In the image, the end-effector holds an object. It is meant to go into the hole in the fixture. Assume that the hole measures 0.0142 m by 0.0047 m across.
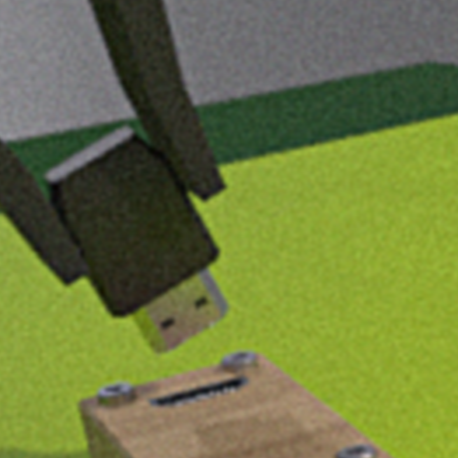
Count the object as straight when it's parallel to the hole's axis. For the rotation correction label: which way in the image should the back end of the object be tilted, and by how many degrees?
Right, 17°
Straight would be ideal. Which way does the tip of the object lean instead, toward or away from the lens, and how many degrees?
Away from the lens, 7°
